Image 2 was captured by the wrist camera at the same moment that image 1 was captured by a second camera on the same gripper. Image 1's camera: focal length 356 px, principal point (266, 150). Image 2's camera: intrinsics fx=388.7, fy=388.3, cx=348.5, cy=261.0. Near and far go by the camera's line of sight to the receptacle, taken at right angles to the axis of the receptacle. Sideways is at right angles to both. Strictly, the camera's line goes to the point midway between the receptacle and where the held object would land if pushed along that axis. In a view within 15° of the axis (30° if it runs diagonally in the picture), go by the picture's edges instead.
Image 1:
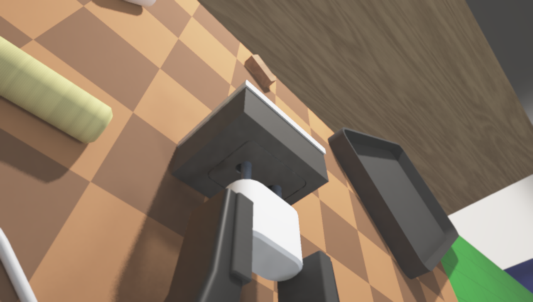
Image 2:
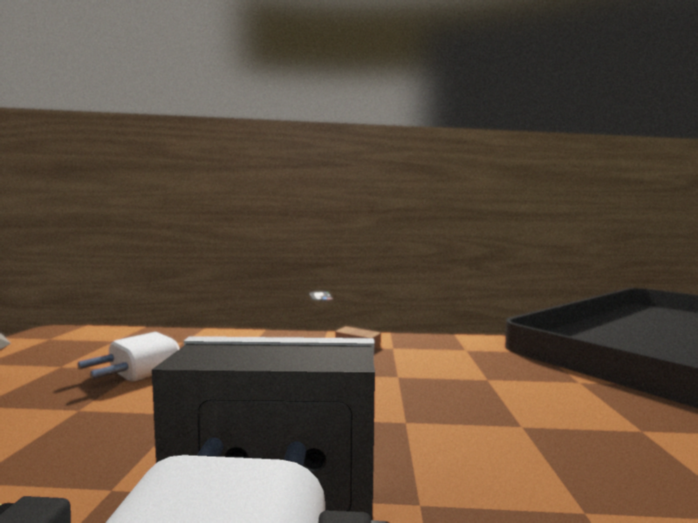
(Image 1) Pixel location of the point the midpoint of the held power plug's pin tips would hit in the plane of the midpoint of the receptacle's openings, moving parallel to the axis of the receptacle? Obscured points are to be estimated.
(261, 168)

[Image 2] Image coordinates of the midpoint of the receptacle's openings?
(275, 459)

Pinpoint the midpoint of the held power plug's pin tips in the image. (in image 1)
(261, 176)

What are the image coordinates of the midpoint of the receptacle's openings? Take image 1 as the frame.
(257, 179)

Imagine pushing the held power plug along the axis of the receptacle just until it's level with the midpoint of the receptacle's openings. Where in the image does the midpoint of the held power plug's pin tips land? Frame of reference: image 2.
(260, 435)

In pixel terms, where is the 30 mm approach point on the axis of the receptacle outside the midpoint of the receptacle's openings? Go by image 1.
(256, 233)

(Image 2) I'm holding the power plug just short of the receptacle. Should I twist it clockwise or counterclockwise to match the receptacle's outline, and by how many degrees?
Counterclockwise, 2 degrees.

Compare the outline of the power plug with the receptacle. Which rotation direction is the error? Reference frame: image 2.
Clockwise

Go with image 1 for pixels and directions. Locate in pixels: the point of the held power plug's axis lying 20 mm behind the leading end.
(261, 211)

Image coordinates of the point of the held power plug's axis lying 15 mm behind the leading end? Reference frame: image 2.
(236, 492)

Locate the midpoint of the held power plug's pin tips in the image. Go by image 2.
(255, 447)

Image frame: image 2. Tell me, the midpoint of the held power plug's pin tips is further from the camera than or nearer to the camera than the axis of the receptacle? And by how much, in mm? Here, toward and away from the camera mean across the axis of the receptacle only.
5 mm nearer

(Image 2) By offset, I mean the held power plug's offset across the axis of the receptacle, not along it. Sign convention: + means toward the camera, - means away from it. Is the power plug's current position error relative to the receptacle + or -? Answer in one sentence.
The error is +.

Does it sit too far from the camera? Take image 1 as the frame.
No.

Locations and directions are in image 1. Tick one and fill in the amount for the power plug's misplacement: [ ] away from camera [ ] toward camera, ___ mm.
Toward camera, 7 mm

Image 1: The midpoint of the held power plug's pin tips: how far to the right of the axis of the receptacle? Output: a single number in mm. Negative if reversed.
2

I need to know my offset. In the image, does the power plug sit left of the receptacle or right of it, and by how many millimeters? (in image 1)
Right of it, 2 mm
